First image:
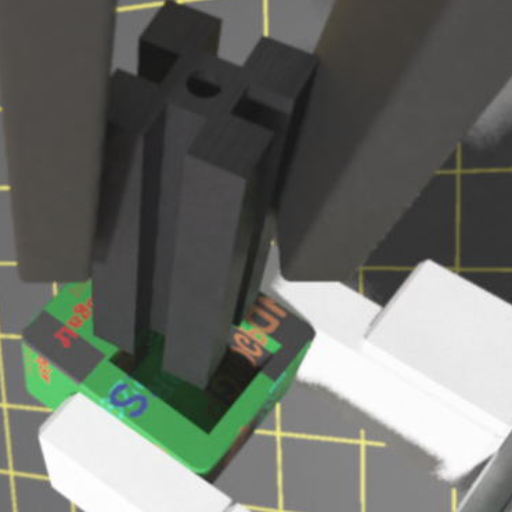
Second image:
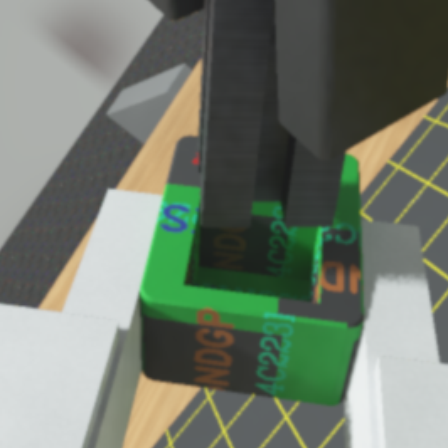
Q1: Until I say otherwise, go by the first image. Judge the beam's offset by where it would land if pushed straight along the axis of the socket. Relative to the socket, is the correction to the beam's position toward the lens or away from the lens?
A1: Toward the lens
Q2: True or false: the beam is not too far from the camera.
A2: False
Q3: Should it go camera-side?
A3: Yes.
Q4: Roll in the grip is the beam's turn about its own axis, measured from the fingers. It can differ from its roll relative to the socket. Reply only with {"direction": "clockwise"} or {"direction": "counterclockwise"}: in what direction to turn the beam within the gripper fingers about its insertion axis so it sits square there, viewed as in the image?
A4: {"direction": "counterclockwise"}
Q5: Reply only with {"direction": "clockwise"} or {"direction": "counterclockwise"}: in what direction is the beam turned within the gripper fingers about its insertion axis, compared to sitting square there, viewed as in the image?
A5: {"direction": "clockwise"}
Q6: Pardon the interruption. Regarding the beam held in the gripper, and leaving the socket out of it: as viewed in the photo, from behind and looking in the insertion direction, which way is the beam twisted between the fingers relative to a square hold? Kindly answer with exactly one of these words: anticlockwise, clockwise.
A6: clockwise
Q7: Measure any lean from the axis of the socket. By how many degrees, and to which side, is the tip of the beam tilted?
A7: 2° to the right
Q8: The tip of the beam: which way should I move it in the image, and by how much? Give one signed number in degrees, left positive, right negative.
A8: 2°
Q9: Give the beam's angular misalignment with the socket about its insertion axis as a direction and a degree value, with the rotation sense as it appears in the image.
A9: anticlockwise 10 deg
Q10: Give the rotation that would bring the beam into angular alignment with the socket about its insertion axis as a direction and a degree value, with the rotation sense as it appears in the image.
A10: clockwise 10 deg
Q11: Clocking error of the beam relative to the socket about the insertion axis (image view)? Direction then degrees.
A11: CCW 10 deg
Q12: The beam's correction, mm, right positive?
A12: 4 mm
